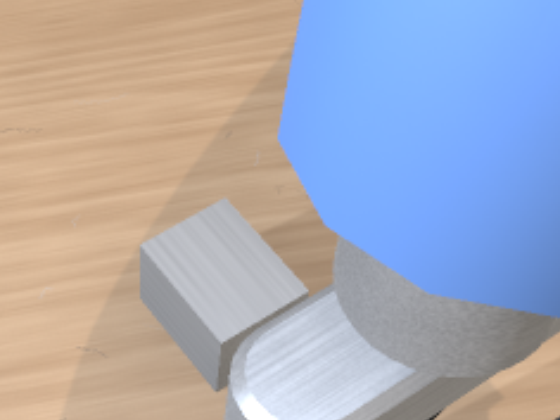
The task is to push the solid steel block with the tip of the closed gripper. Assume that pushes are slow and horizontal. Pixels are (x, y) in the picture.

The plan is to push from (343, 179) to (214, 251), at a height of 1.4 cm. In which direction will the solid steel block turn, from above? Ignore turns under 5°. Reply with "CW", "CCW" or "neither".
CCW
